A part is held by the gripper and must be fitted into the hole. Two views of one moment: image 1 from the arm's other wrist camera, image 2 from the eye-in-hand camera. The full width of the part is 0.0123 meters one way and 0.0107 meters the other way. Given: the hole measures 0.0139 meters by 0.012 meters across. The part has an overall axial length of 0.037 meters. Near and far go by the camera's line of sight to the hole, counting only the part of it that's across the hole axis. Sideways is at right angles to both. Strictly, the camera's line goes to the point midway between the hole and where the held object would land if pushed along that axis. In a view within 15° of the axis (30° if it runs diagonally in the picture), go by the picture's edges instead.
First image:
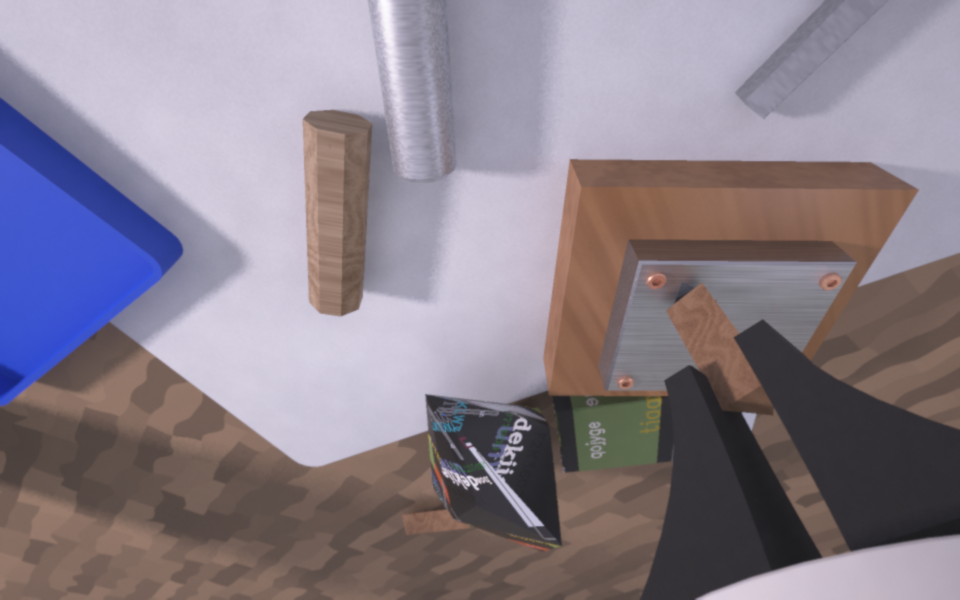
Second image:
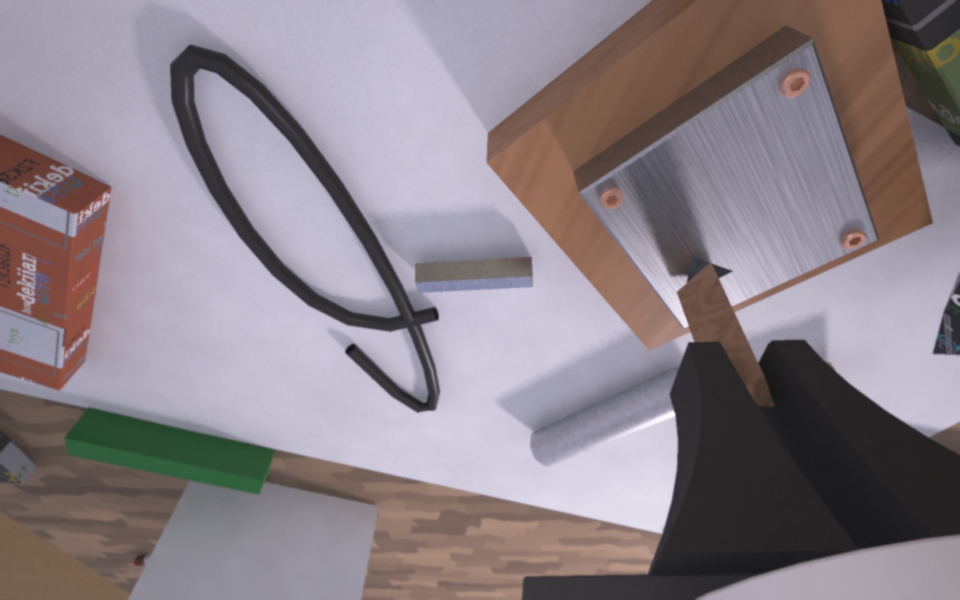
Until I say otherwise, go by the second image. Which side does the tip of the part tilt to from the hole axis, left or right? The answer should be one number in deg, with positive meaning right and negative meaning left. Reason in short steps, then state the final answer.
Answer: Tip at [703, 282]
30 mm back along its center line: [740, 370]
If it were straight, that would be at [747, 368]
The difference has a component of 7.6 px left
At about 4.93 px/mm, that's 7.6 / 4.93 = 1.5 mm
Its rear end leans asin(1.5 / 30) = 3° that way, so its tip points right
Answer: 3

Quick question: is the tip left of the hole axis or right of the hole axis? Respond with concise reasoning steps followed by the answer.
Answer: Tip at [703, 282], hole at [702, 274]
Gap along the axis ≈ 2.3 mm
Pushed straight in, it lands at [700, 277]
Its miss has a component of 3.6 px left
Scale that way ≈ 4.01 px/mm
Offset = 3.6 / 4.01 = 0.9 mm
Answer: left

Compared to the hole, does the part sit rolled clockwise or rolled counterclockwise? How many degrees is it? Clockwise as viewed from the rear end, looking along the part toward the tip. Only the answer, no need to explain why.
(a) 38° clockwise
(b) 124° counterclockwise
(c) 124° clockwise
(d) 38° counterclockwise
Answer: a

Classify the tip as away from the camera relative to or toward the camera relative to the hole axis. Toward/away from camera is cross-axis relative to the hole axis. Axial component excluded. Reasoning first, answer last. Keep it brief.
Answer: The second image: tip at [703, 282], hole at [702, 274]
The first image: tip at [691, 303], hole at [689, 301]
Let g be the gap along the axis, d the offset away from the second image's camera, and s the offset to the right in the second image
s ≈ -0.9 mm
In the second image it looks 2.0 mm out along the axis: 0.7 g + 0.72 d = 2.0
In the first image it looks 0.8 mm out along the axis: 0.7 g - 0.47 d + 0.54 s = 0.8
Solving: g = 2.2 mm, d = 0.6 mm
Answer: away
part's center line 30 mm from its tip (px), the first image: [741, 379]
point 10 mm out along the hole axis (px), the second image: [715, 298]
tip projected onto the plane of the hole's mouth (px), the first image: [688, 298]
